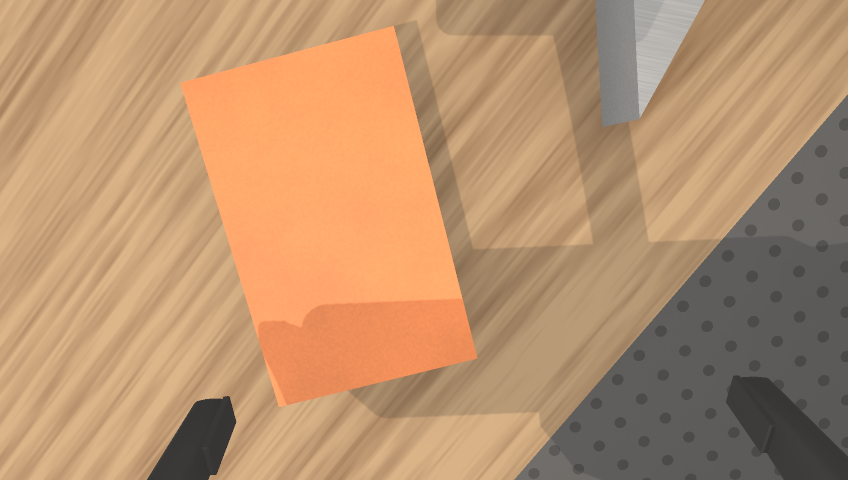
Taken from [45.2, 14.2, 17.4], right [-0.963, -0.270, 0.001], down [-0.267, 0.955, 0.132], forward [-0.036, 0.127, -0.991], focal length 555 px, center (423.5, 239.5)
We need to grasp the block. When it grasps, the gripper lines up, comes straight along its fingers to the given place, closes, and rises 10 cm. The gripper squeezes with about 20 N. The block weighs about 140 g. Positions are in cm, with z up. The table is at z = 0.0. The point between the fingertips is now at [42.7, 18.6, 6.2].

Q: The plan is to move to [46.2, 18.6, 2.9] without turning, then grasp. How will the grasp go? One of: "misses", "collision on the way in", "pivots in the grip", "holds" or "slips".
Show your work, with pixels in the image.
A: Open fingertips: [147, 324] and [536, 308]
Their height above the table: 2.9 cm
Way in: clear.
The fingers overlap it by 0.6 cm from their tips.
Width at the pads: 5.5 cm
Once gripped, the pads press on it about 10° from head-on.
Weight: about 140 g
Center of mass: [342, 219]
The pads can hold that.
Answer: holds

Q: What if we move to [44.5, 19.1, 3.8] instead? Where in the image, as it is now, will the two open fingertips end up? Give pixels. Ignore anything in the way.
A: [193, 370] and [604, 353]
